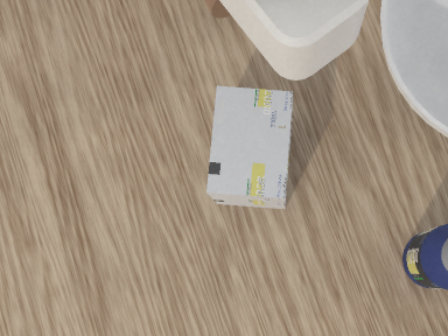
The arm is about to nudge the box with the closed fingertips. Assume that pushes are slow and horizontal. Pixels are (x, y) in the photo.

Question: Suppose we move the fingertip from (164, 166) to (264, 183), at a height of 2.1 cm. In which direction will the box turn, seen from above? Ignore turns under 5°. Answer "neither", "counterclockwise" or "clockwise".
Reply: counterclockwise
